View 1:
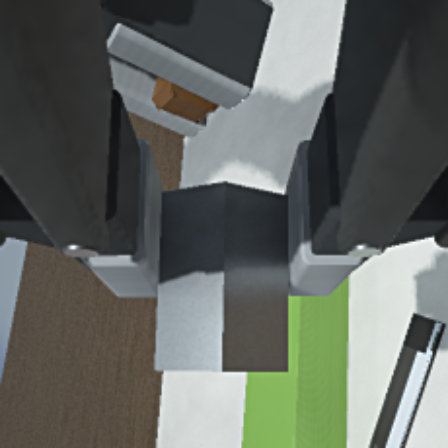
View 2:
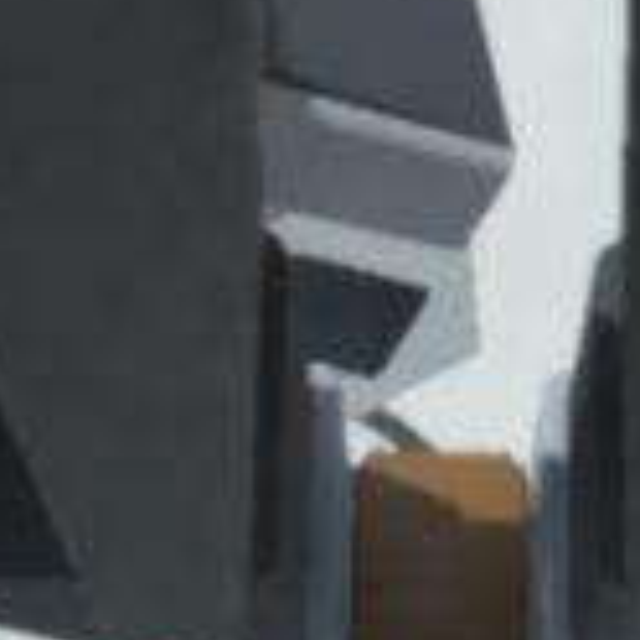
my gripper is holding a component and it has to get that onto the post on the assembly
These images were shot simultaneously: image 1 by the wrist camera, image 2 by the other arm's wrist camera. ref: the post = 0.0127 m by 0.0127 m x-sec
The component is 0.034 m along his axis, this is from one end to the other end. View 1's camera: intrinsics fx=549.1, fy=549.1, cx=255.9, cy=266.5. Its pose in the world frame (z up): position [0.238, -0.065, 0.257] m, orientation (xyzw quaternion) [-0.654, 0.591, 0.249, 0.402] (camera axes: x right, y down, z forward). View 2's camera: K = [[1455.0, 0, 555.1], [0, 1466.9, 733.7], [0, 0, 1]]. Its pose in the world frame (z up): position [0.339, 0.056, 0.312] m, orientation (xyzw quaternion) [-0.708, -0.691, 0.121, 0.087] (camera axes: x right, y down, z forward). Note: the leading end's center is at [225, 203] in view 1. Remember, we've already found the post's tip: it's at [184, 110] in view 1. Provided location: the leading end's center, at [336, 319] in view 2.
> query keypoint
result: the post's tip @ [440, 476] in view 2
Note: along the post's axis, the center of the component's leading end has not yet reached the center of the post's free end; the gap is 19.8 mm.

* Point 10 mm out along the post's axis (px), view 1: [175, 152]
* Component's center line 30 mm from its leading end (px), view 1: [222, 349]
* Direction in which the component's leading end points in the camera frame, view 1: [0.01, -0.98, 0.17]
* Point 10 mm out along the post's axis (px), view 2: [441, 361]
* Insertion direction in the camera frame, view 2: [0.02, 0.96, -0.28]
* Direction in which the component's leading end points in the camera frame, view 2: [0.13, 0.90, -0.41]
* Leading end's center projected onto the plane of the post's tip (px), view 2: [330, 530]
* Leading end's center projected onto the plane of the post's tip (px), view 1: [243, 114]
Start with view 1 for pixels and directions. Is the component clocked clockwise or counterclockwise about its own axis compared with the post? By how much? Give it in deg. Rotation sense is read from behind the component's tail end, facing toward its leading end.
Counterclockwise, 25°
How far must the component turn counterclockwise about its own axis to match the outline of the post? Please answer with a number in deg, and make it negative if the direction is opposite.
-25
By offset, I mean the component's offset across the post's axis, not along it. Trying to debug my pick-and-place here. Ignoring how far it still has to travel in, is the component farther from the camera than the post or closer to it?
Closer
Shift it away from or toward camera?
Away
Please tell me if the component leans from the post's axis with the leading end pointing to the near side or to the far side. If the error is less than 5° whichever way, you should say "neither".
neither
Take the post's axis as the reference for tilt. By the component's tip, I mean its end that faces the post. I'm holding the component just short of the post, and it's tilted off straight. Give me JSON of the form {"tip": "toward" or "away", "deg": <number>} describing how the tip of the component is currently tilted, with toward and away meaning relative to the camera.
{"tip": "away", "deg": 3}
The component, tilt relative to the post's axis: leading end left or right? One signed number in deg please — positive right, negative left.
-10
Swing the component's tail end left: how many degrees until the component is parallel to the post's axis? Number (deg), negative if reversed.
+10
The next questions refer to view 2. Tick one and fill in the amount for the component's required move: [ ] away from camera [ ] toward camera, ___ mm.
Toward camera, 11 mm
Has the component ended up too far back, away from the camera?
Yes
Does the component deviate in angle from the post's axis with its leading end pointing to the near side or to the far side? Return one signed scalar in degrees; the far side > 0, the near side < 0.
-9
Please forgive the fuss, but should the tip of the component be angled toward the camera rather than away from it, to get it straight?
No
